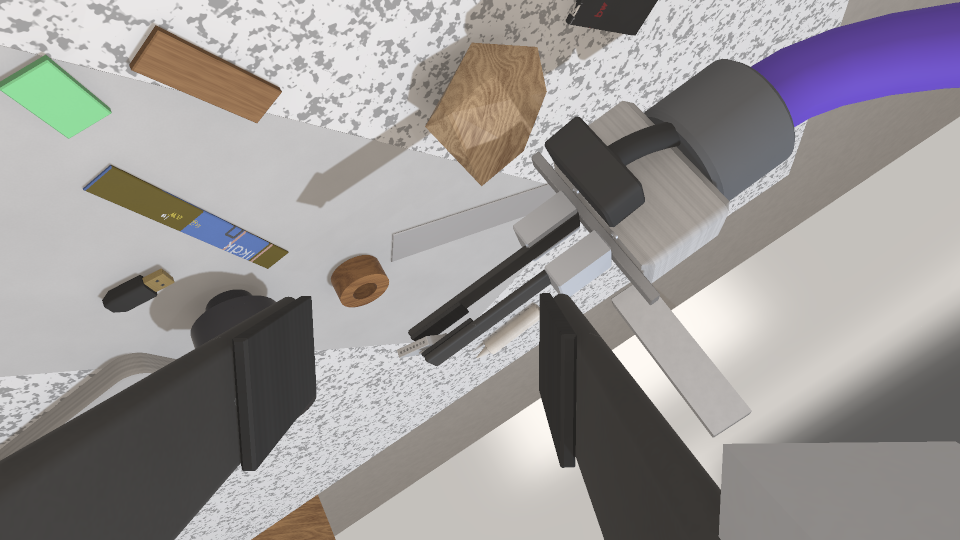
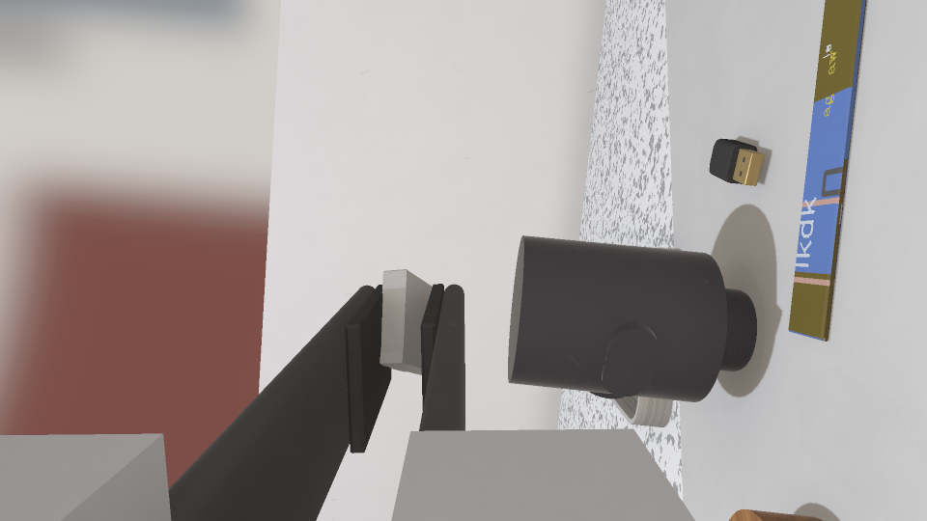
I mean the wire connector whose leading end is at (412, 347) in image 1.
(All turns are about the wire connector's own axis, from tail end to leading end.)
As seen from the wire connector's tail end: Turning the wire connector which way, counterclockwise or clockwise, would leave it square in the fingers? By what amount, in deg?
Clockwise, 18°

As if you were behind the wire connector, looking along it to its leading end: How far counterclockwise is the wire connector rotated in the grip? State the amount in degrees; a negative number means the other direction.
18
